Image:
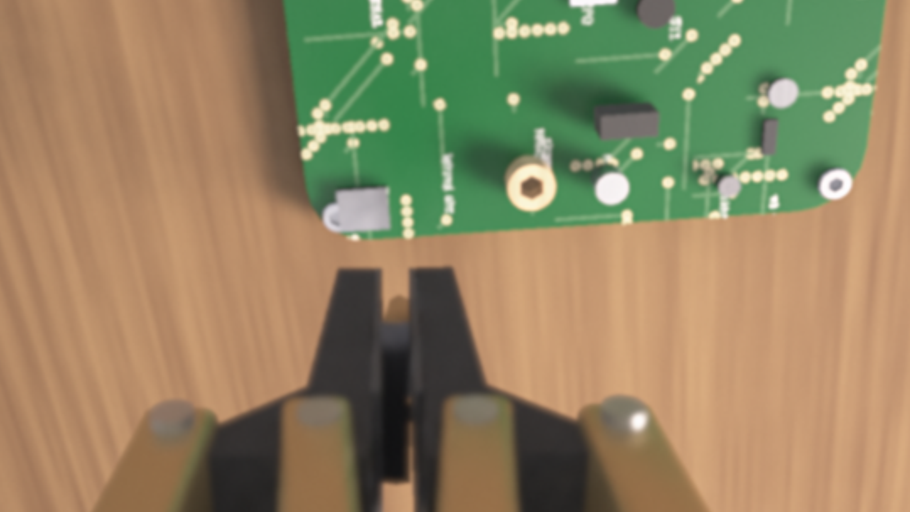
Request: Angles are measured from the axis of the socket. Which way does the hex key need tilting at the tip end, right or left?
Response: Right
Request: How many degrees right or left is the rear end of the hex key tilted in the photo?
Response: 3° right.
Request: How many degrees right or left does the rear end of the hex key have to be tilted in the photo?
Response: 3° left.
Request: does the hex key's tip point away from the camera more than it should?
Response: yes
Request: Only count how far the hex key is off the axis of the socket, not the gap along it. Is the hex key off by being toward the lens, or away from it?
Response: Away from the lens, 13.4 mm.
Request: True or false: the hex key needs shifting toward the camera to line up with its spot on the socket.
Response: True
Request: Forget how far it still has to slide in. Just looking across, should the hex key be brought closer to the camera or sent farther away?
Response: closer
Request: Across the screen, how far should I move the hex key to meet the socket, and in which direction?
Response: 25.5 mm to the right
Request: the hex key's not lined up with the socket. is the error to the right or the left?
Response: to the left
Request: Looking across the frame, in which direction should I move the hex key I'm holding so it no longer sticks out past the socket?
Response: To the right.
